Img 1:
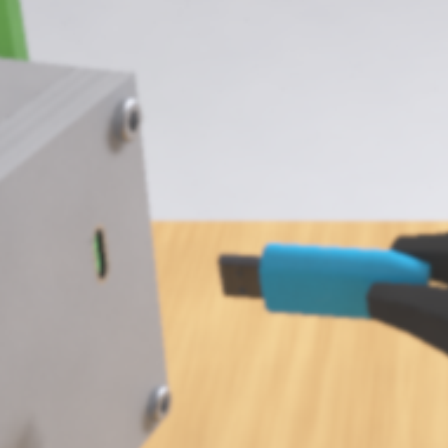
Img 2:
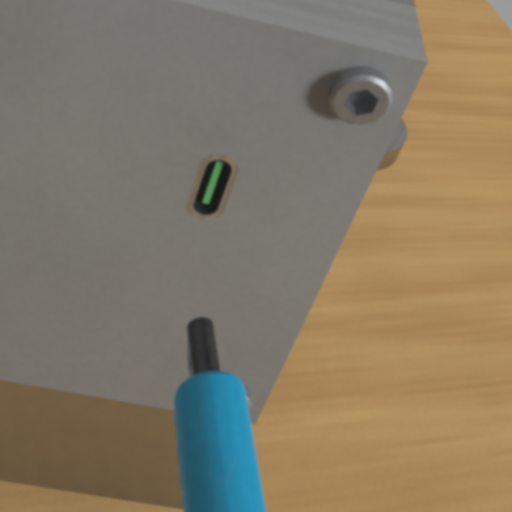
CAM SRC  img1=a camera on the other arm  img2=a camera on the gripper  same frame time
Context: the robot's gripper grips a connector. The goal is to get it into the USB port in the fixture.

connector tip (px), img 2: (200, 342)
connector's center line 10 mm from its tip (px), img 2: (213, 439)
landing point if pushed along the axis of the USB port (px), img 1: (100, 254)
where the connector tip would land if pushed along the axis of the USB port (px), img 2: (211, 187)
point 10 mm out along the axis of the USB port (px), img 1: (156, 263)
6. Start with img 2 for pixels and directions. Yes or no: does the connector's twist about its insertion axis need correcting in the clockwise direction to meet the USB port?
Yes
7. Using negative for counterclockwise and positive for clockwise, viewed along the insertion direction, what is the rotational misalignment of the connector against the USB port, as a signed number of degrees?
-14°
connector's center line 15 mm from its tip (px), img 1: (318, 281)
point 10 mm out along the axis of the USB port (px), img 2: (207, 253)
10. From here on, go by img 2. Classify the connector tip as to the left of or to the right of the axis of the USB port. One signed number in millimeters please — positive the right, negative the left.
-0.1
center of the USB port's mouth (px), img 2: (212, 187)
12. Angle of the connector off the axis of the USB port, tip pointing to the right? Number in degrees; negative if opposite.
-10
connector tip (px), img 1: (221, 275)
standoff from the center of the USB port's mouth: 21.3 mm
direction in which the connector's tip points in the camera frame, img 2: [-0.17, -0.60, 0.78]
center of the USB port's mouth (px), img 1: (100, 254)
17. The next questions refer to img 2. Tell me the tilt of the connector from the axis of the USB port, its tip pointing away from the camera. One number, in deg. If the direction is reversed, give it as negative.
-2
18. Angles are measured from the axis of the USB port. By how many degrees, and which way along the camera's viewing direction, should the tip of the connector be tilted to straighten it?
2° away from the camera
